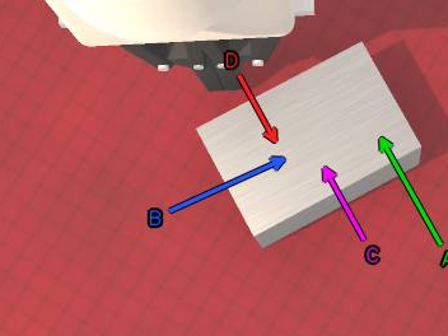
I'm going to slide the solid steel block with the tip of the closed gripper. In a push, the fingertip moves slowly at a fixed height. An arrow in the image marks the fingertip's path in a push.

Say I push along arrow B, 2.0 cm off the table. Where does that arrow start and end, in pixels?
From (170, 210) to (283, 159)

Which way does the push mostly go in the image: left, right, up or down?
right

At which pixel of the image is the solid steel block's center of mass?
(311, 147)

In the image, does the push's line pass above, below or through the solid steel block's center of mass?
Through it

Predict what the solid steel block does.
It slides along with almost no turn.
